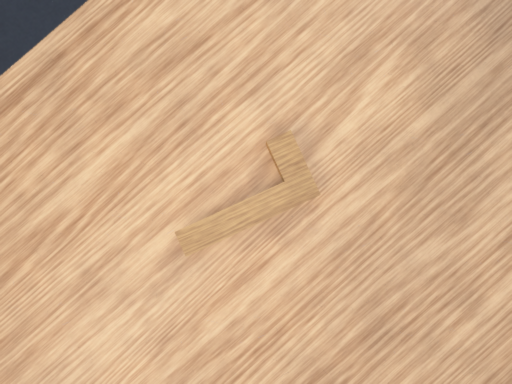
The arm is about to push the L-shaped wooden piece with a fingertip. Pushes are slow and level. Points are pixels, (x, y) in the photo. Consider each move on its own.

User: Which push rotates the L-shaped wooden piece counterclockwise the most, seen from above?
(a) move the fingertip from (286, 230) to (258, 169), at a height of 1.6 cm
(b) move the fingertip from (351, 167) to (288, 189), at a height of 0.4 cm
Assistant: (a)

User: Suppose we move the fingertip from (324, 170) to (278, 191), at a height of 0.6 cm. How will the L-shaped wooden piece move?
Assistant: It slides along with almost no turn.

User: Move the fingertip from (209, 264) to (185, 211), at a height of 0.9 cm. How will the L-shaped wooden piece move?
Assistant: It slides, and turns clockwise by about 25° (seen from above).
